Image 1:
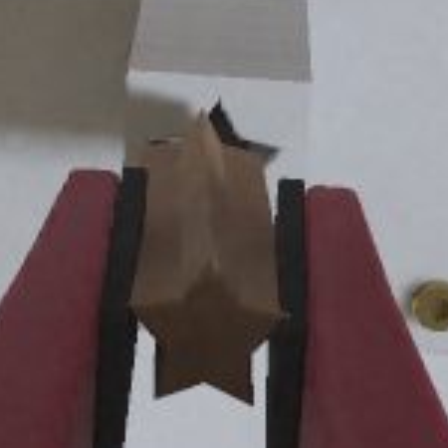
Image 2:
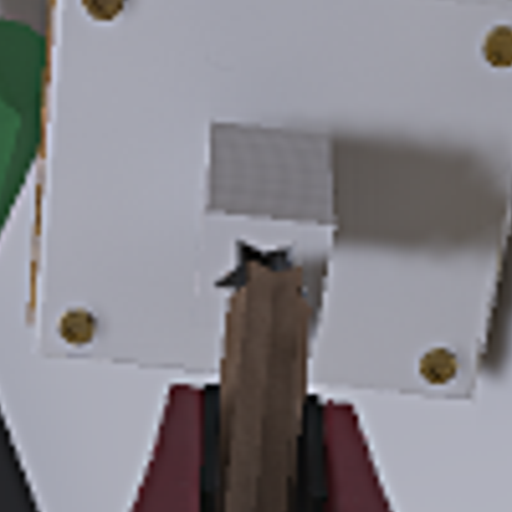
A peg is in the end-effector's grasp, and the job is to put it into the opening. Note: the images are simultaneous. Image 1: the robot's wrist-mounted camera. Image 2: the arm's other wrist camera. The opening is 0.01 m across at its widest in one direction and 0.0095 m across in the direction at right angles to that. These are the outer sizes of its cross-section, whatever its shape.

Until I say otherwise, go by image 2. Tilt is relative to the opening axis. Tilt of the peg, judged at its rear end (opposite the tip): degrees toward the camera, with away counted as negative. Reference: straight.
-8.6°
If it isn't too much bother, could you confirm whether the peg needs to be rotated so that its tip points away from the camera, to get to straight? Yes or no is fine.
Yes
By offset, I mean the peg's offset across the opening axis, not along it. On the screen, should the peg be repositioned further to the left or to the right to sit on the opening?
It should be repositioned further to the left.
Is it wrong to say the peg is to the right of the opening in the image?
No
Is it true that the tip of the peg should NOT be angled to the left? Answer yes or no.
no
